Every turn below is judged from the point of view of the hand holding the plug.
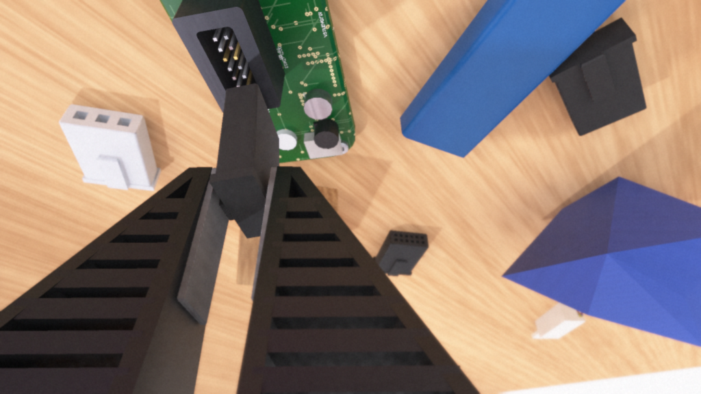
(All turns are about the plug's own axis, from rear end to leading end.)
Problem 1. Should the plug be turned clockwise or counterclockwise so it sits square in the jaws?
Clockwise
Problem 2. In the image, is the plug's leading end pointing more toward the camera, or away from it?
Away
